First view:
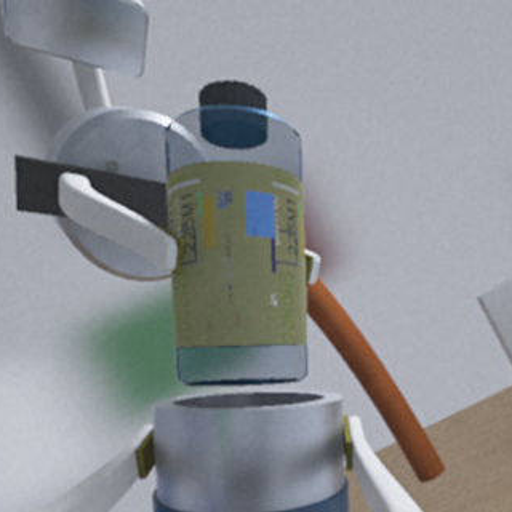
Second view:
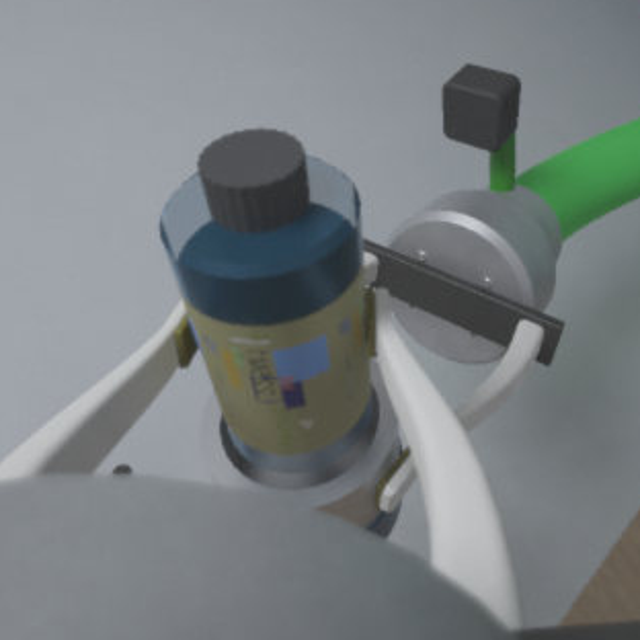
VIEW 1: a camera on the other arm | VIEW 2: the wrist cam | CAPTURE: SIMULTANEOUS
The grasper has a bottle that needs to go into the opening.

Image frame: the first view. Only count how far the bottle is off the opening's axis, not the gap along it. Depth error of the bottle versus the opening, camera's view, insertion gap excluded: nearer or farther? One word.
farther

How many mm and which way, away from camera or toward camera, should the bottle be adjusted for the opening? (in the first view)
1.7 mm toward the camera.

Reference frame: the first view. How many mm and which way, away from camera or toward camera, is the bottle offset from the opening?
1.7 mm away from the camera.

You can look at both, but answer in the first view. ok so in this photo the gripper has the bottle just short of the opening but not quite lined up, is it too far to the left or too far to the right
too far to the left

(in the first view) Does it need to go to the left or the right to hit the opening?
right
